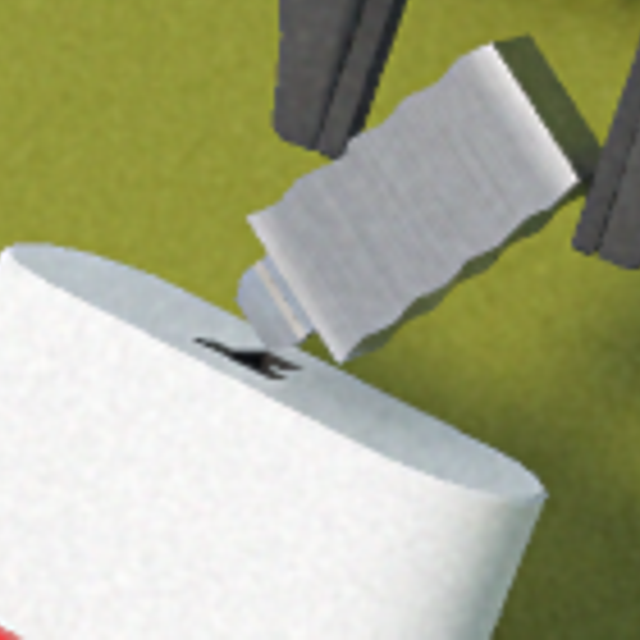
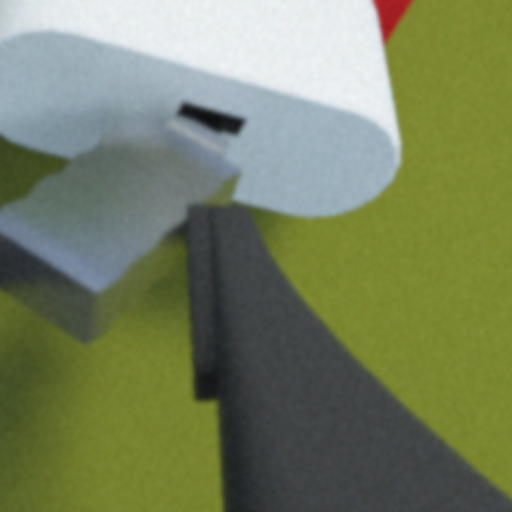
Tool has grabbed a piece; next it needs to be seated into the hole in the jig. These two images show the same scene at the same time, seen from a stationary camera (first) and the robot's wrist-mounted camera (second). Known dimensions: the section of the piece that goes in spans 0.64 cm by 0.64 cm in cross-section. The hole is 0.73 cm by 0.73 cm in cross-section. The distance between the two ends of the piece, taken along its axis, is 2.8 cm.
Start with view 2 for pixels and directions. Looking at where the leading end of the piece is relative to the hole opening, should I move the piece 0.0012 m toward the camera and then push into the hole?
No. That move goes the wrong way. Tilt the piece's tail end 31 degrees right and 16 degrees away from the camera, pivoting on its tip. Turn it 11 degrees clockwise, as seen from its tail end. Shift the piece 0.0012 m away from the camera. Then slide it straight in.

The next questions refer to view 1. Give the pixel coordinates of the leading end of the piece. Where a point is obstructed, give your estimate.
(264, 320)

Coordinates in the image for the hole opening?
(258, 359)

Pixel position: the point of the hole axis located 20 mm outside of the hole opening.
(357, 105)

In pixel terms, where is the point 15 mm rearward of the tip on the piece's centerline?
(415, 208)

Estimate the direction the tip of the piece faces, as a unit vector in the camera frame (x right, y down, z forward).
[-0.78, 0.58, 0.25]

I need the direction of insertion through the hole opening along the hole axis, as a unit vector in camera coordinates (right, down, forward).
[-0.37, 0.93, 0.00]

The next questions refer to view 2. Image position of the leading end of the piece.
(206, 146)

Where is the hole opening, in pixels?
(202, 133)

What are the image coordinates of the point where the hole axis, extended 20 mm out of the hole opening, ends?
(204, 281)

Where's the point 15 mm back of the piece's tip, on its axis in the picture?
(124, 213)

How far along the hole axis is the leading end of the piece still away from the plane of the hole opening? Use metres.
0.0031 m

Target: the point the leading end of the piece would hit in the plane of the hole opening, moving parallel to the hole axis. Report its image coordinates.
(206, 125)

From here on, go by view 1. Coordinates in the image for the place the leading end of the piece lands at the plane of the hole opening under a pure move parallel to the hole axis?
(249, 359)

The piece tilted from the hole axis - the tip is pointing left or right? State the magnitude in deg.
Left, 28 degrees

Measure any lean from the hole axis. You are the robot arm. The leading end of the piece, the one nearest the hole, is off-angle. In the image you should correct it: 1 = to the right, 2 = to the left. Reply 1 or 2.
1
